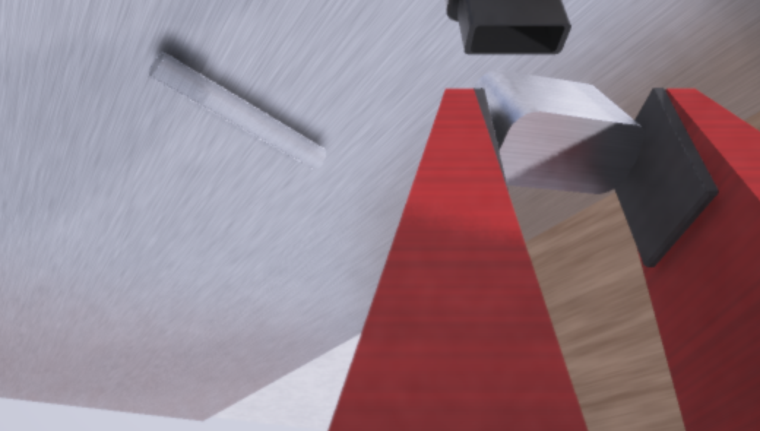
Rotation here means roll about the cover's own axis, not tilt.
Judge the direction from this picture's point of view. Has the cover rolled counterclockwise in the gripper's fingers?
No

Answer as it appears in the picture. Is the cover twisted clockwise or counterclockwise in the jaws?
Clockwise

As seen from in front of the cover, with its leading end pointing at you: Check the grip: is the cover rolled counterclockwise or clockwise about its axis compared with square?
Counterclockwise
